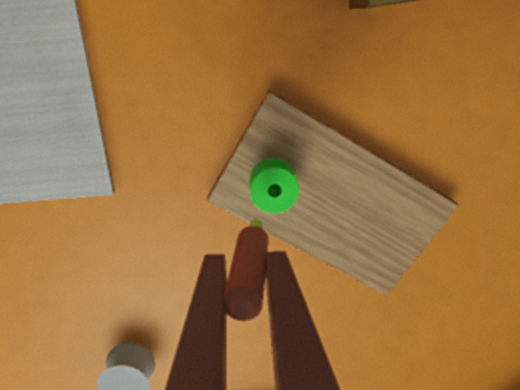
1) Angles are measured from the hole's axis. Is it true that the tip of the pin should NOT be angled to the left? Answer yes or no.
no
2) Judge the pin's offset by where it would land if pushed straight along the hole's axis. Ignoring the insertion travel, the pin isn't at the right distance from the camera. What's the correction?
Bring it closer to the camera.
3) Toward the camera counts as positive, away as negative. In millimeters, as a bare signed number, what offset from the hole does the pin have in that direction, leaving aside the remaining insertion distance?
-5.8
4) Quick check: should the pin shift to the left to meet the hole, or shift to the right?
It should shift to the right.
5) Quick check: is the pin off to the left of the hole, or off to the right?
It's off to the left.
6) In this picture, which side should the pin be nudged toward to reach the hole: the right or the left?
It should be nudged toward the right.
